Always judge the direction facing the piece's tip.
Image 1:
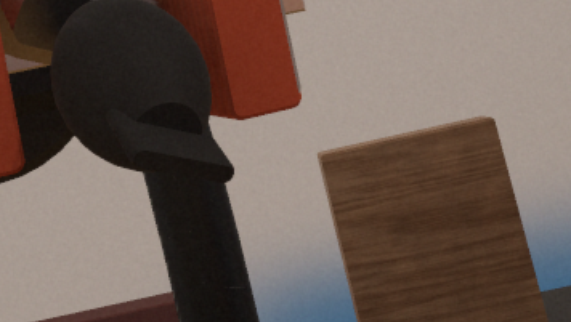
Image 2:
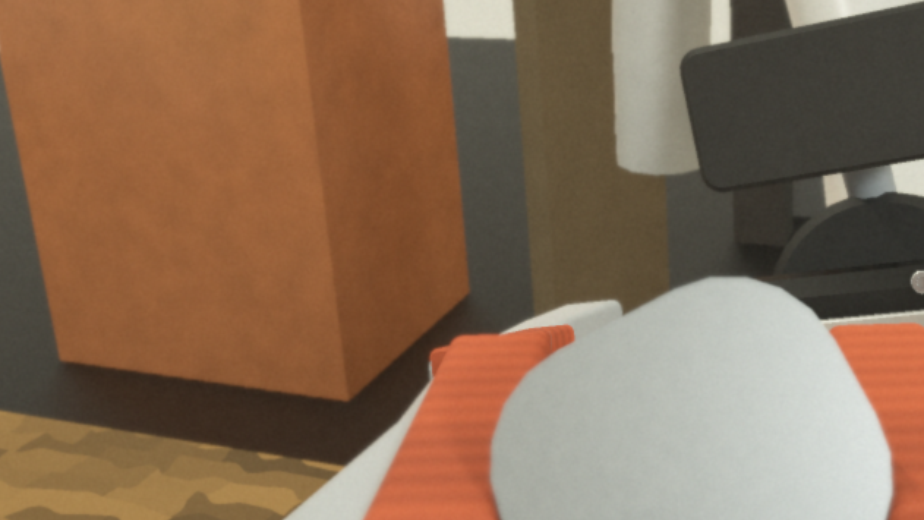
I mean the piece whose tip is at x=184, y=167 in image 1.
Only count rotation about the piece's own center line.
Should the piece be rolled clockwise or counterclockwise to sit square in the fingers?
counterclockwise
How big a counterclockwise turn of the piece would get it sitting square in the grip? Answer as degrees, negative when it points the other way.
+26
